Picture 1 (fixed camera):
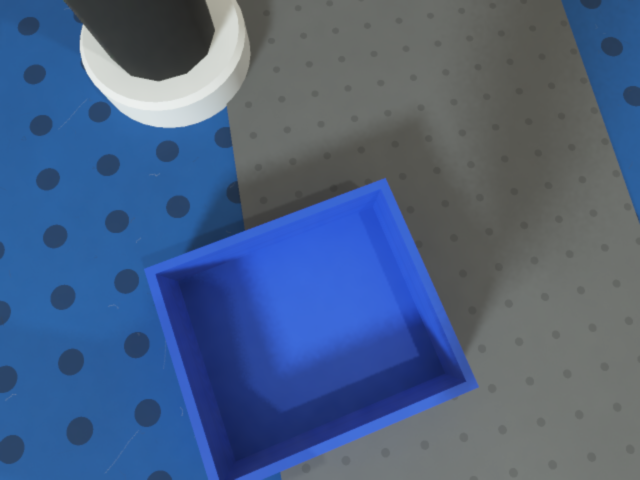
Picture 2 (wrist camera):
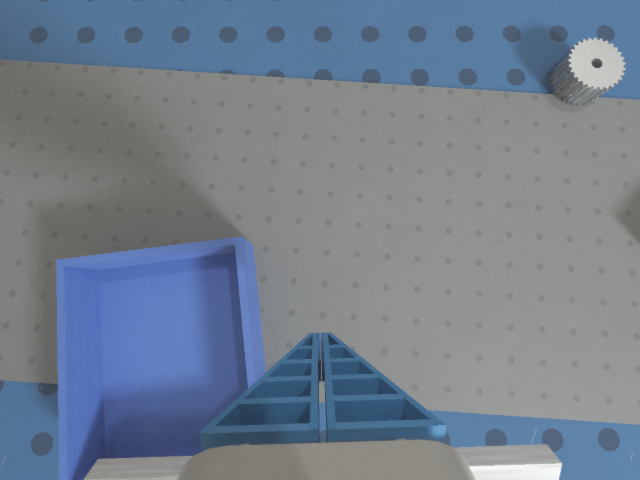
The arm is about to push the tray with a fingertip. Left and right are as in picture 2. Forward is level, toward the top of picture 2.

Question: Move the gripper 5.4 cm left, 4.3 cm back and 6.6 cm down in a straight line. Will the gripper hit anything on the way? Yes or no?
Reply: Yes
